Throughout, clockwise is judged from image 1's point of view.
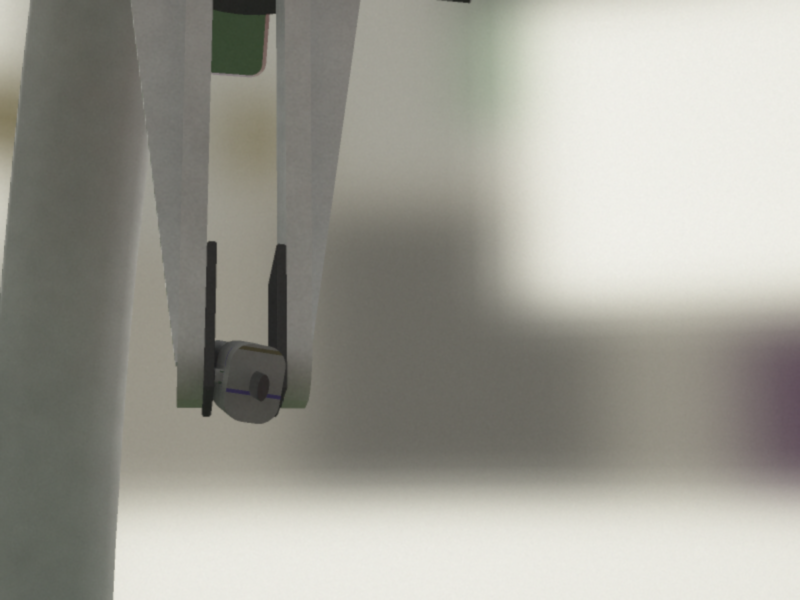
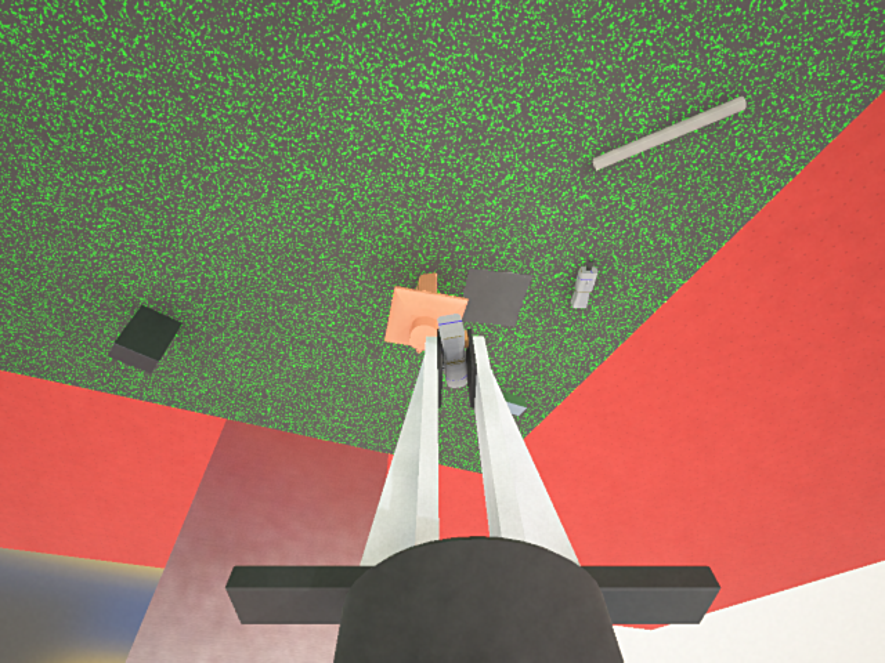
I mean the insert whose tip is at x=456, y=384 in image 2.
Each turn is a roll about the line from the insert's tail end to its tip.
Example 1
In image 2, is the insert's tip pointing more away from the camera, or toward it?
away
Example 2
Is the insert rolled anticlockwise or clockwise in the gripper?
clockwise
